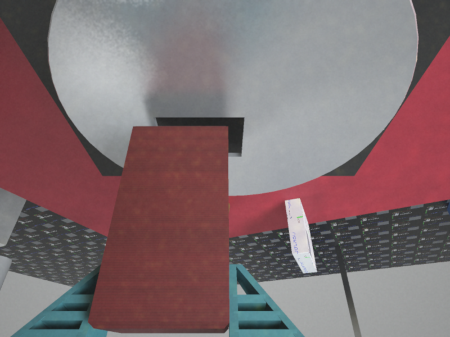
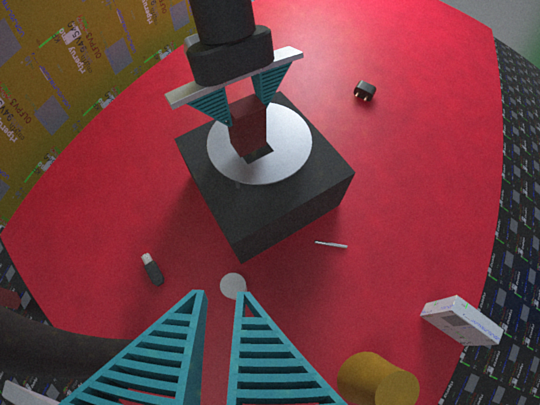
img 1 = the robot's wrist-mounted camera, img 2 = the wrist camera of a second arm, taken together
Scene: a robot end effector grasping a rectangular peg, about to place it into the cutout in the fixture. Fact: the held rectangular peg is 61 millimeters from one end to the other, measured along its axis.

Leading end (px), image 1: (184, 144)
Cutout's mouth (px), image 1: (201, 138)
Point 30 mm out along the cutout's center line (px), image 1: (197, 204)
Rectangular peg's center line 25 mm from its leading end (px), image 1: (178, 204)
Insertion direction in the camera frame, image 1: [0.00, -0.82, 0.57]
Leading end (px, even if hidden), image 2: (248, 144)
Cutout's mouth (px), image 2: (255, 150)
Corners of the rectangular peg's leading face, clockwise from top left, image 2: (232, 144), (255, 132), (264, 145), (240, 157)
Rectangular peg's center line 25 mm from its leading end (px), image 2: (247, 130)
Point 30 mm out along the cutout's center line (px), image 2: (254, 132)
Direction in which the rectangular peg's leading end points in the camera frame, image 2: [-0.01, 0.41, 0.91]
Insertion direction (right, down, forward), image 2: [0.01, 0.44, 0.90]
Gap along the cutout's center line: 7.6 mm
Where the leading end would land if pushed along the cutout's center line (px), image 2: (248, 148)
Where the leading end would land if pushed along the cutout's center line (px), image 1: (186, 129)
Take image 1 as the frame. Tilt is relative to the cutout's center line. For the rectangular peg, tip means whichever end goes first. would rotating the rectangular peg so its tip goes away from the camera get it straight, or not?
yes
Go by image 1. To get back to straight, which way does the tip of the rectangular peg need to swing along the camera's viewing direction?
Away from the camera
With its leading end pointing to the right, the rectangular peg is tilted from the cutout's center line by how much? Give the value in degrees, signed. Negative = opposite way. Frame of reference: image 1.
0
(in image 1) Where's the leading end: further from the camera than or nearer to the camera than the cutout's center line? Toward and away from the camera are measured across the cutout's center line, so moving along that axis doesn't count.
Nearer
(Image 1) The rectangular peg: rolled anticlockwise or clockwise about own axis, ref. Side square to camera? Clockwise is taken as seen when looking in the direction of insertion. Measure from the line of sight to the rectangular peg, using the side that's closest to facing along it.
Anticlockwise
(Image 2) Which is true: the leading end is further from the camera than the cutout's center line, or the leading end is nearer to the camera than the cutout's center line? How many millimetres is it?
2.9 mm further
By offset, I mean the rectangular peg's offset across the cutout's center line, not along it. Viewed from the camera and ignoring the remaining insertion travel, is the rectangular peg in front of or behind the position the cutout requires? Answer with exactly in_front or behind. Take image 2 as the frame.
behind
